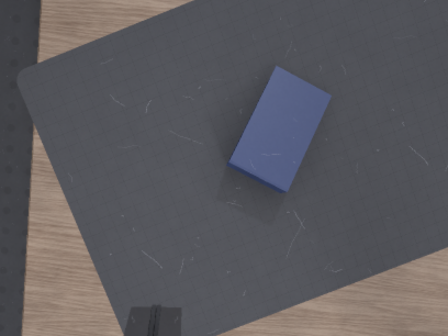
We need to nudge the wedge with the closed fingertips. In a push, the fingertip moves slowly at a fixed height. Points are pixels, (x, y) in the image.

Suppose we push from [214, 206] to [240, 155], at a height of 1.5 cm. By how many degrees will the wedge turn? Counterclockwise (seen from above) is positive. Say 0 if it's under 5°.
-9
